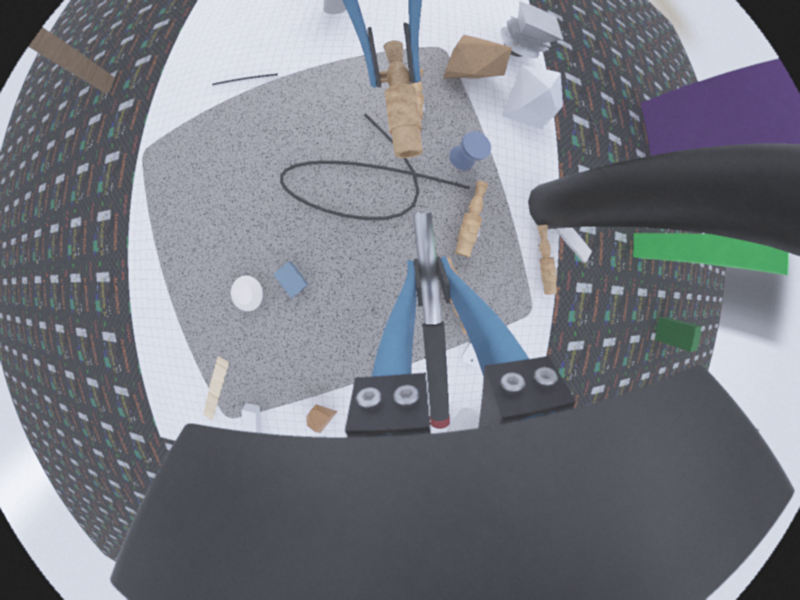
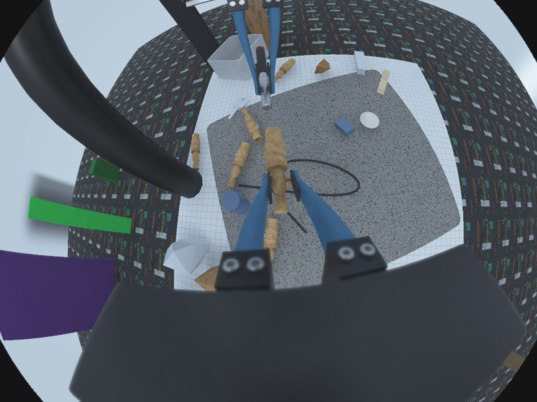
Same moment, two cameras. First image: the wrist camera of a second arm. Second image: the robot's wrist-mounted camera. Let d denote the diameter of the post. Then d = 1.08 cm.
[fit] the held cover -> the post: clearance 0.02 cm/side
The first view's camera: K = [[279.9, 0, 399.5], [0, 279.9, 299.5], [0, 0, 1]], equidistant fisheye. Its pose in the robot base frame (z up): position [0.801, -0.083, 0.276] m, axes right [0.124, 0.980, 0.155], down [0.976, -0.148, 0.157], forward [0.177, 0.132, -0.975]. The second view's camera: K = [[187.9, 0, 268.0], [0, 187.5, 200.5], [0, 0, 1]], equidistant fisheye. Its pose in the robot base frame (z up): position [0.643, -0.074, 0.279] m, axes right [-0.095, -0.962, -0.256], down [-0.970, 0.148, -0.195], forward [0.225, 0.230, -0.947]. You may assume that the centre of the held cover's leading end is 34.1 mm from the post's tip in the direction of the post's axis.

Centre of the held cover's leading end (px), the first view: [408, 154]
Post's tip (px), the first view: [422, 212]
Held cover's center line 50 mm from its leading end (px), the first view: [398, 81]
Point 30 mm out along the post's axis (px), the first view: [415, 160]
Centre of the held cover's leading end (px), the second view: [273, 131]
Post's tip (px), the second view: [267, 108]
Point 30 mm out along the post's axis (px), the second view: [269, 129]
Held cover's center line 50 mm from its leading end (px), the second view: [278, 177]
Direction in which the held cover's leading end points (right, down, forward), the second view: [-0.08, -0.96, 0.26]
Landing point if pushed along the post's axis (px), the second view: [270, 106]
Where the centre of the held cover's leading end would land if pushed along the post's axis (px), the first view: [416, 212]
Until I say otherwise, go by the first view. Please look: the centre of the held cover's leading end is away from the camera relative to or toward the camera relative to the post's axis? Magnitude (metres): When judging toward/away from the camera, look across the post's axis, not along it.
Toward, 0.001 m
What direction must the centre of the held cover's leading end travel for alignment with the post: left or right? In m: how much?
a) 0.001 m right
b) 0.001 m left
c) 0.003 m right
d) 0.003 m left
c
